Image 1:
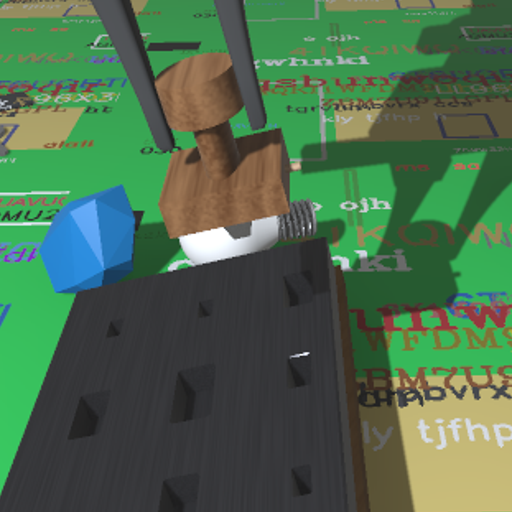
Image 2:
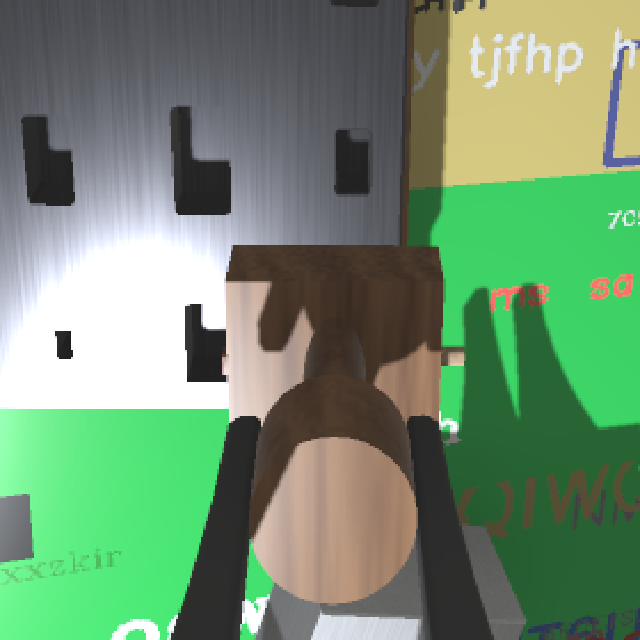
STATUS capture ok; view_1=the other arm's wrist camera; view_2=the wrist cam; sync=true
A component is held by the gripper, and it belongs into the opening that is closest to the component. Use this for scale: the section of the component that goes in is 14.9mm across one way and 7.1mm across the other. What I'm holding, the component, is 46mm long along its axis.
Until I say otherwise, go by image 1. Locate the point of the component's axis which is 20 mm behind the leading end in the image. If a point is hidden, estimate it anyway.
[222, 164]
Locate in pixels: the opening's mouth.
[299, 370]
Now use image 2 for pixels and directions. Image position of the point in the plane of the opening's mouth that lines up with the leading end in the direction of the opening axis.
[337, 164]
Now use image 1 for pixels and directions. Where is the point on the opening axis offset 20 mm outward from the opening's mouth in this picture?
[282, 316]
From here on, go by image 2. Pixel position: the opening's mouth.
[352, 162]
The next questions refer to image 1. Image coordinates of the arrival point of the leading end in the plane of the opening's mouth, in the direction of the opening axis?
[288, 373]
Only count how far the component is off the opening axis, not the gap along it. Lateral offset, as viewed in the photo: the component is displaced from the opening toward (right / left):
Left
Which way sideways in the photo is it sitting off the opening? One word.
left
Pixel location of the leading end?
[242, 229]
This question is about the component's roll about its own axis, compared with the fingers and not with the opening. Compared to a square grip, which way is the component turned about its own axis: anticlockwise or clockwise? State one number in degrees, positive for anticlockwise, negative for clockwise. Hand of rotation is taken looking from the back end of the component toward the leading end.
0
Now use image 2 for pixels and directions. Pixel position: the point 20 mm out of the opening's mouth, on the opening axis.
[353, 207]
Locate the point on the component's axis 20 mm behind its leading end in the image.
[334, 379]
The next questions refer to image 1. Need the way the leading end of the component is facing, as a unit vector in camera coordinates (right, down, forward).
[0.22, 0.85, 0.48]
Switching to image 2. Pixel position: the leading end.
[335, 300]
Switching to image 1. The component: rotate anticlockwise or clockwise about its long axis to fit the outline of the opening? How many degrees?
0 degrees
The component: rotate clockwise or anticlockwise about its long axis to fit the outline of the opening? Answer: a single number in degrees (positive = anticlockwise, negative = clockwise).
0
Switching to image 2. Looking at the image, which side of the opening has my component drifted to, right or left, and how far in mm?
Left, 3 mm
